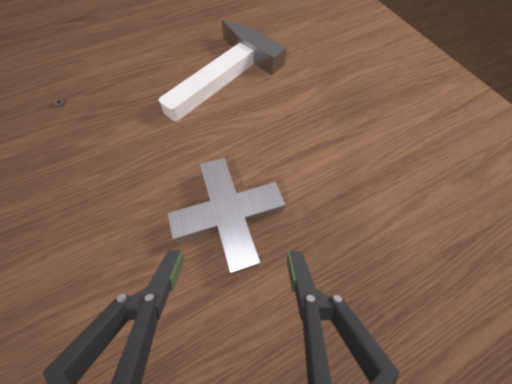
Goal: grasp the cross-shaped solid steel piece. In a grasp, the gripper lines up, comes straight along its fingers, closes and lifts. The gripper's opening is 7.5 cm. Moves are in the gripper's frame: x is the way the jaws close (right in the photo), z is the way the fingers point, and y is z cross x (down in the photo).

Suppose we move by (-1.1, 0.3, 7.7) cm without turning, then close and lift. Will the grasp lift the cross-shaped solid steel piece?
No.

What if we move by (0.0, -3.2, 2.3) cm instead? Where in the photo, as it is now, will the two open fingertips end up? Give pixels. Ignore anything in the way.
(187, 202) and (286, 203)

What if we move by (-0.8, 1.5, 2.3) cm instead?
(182, 253) and (273, 254)

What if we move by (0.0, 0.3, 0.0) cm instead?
(184, 259) and (286, 260)

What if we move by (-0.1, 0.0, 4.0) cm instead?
(193, 227) and (280, 228)
